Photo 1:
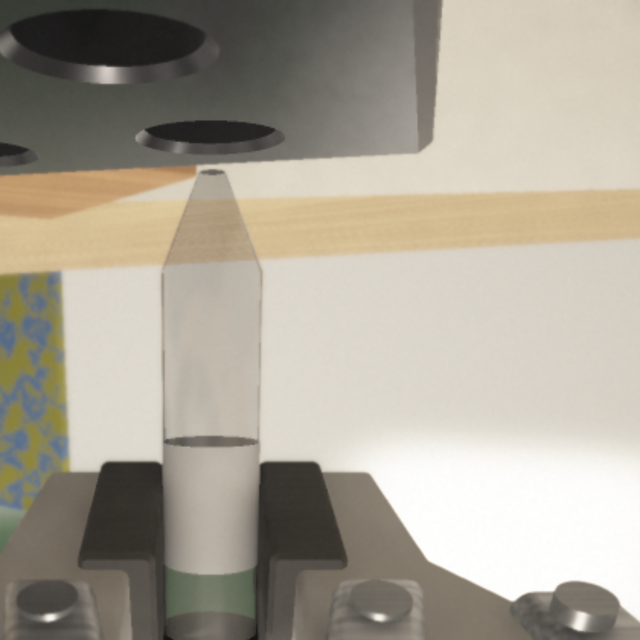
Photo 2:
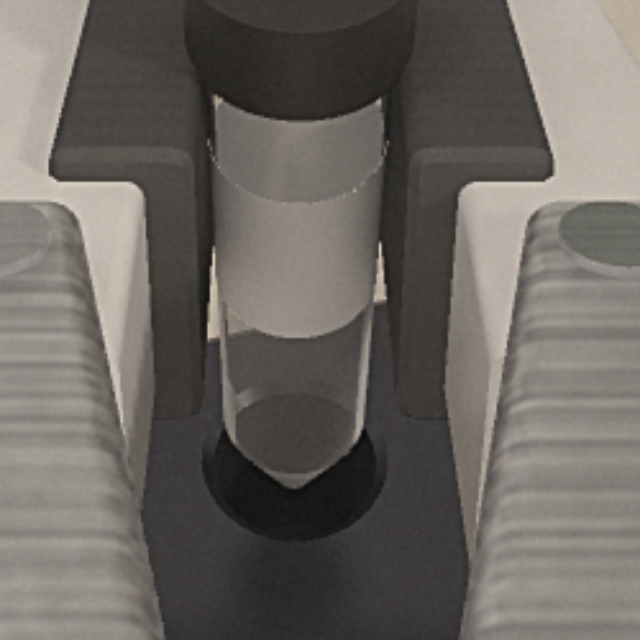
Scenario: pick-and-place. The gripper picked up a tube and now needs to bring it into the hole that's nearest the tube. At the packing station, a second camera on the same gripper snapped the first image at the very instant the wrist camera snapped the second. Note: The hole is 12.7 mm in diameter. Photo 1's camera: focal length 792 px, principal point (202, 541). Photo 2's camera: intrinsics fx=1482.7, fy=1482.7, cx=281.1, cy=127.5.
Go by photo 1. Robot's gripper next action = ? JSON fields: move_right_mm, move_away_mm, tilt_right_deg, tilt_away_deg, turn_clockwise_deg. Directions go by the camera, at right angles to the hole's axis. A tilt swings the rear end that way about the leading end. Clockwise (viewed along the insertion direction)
{"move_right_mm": -0.2, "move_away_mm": 3.6, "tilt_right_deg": 0, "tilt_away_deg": 1, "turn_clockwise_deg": 0}
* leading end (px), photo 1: (212, 172)
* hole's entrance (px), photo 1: (210, 139)
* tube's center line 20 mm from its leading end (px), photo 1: (211, 390)
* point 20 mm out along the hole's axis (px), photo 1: (209, 352)
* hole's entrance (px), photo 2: (294, 455)
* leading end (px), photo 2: (293, 473)
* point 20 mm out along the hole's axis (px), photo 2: (296, 299)
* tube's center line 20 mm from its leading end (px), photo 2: (295, 317)
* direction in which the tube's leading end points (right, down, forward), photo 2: [0.00, 0.67, 0.74]
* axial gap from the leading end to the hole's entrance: 4 mm
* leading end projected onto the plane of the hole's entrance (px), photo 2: (292, 497)
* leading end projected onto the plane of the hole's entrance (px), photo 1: (212, 130)
